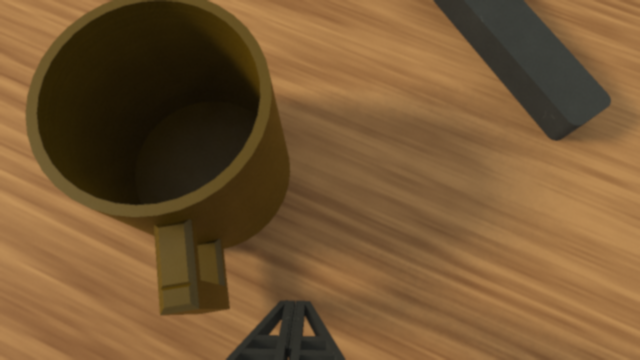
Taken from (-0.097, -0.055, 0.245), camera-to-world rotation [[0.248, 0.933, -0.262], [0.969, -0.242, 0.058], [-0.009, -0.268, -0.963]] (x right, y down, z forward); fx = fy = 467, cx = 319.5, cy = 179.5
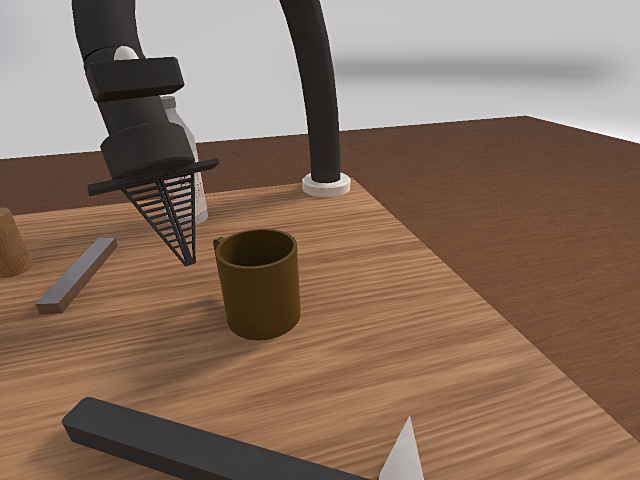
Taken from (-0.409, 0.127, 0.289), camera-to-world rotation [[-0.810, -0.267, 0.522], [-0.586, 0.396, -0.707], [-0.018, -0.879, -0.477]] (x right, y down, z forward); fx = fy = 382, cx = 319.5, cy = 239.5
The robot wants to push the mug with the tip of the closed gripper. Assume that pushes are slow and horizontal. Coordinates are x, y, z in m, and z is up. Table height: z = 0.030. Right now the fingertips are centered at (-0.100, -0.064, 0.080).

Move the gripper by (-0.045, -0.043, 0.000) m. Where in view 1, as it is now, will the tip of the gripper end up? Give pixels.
(149, 211)

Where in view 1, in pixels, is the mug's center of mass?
(192, 160)

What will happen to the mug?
It slides, and turns clockwise by about 35° (seen from above).
